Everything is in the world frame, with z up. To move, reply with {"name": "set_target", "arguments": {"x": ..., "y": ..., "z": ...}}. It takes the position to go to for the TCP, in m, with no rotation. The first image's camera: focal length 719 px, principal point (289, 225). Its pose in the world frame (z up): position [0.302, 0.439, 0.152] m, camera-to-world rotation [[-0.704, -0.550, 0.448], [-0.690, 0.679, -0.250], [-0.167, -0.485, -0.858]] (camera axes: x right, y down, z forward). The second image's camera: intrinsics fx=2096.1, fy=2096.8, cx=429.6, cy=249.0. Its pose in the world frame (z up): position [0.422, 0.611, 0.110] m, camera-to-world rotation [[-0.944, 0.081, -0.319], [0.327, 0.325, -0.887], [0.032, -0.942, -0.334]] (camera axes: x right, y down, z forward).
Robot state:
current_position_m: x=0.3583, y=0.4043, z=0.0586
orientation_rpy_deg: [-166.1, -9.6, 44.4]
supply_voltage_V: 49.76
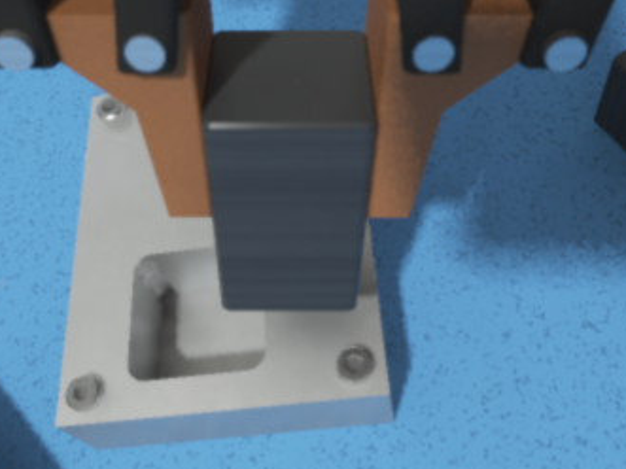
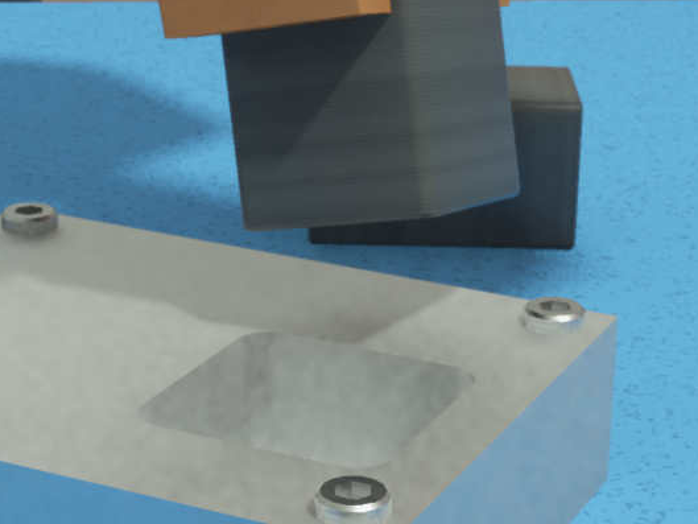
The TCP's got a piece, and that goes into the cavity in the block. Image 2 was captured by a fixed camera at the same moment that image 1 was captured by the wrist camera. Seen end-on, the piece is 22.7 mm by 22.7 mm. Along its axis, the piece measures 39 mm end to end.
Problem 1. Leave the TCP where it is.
{"name": "set_target", "arguments": {"x": 0.3583, "y": 0.4043, "z": 0.0586}}
